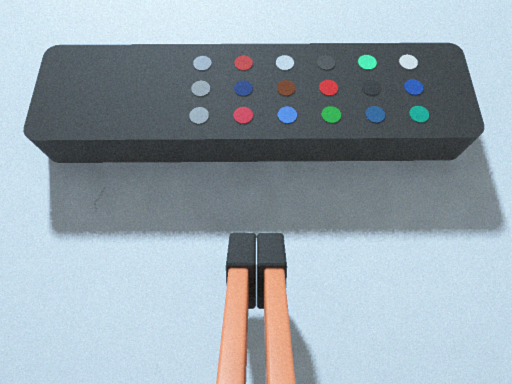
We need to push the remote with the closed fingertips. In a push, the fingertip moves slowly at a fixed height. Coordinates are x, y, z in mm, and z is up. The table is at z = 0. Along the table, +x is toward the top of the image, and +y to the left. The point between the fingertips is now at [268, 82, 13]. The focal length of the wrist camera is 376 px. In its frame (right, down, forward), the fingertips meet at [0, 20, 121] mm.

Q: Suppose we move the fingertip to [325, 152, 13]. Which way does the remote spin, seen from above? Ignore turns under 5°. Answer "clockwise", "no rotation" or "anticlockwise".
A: clockwise

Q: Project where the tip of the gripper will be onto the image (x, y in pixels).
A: [72, 106]

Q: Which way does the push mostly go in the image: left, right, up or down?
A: left
